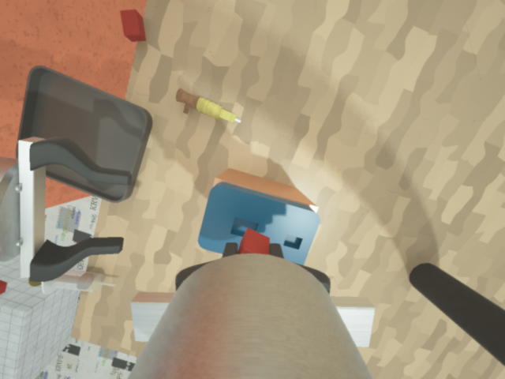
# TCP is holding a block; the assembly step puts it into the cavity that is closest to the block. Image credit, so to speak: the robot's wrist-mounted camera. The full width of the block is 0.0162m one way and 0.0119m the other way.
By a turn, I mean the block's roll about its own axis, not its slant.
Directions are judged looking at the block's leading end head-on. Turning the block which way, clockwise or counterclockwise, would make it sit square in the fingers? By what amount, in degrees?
23.8 degrees clockwise

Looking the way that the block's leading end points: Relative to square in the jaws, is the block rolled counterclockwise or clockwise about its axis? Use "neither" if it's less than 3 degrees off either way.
Clockwise

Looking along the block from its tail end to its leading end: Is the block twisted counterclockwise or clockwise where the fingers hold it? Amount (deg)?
23.8 degrees clockwise

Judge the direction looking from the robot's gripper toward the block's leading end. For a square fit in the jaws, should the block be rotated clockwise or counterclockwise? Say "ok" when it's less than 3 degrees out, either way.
Counterclockwise
